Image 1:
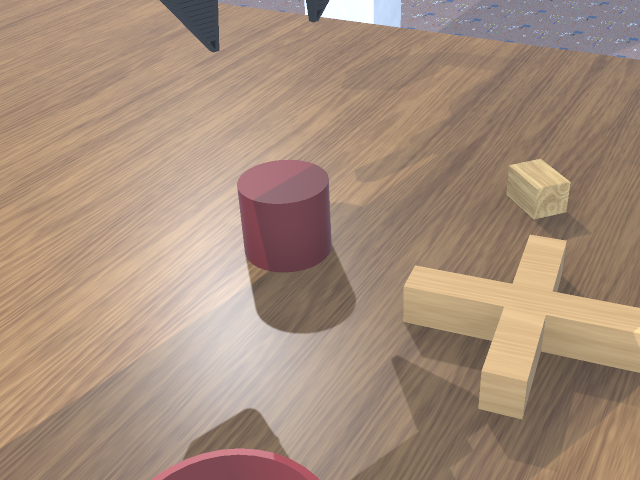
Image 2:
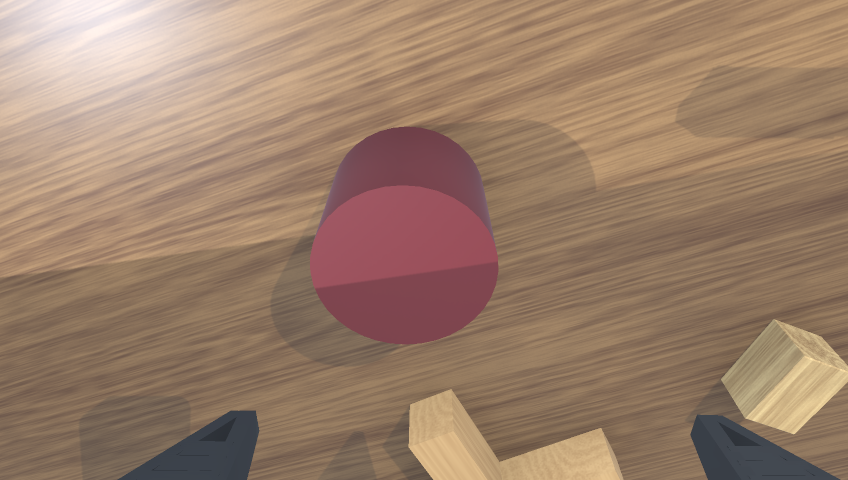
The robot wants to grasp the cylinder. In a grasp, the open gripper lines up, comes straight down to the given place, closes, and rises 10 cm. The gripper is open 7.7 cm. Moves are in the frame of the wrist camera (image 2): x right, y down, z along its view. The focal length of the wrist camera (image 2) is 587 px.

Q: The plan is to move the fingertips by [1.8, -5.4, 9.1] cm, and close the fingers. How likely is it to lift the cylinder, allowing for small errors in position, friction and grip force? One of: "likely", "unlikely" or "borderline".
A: unlikely

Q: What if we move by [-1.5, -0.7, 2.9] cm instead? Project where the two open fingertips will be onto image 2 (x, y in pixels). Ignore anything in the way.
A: [228, 351] and [568, 355]

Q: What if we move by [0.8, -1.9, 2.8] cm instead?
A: [326, 295] and [669, 298]

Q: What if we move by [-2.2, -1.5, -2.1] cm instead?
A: [57, 360] and [606, 365]

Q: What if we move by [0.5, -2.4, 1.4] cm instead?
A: [301, 278] and [684, 282]
